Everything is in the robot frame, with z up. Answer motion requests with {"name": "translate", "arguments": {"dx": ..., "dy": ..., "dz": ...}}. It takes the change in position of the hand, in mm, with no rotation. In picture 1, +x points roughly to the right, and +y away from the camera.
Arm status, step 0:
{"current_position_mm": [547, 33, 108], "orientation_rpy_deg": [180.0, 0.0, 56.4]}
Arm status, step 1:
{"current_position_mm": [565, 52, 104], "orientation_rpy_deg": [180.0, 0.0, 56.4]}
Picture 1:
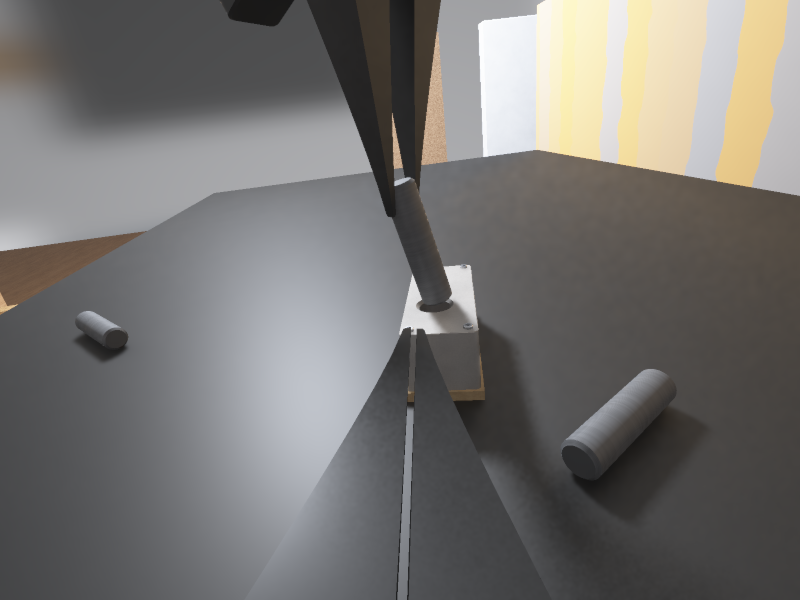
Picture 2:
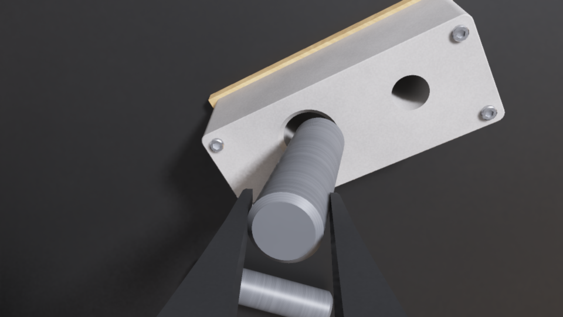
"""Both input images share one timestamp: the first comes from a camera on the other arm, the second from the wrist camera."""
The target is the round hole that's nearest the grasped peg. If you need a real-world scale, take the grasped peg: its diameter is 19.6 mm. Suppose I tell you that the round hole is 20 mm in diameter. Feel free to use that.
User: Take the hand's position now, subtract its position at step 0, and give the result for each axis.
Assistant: [18, 19, -4]
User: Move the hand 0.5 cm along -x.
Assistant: {"name": "translate", "arguments": {"dx": -5, "dy": 0, "dz": 0}}
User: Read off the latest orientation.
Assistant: [180.0, 0.0, 56.4]
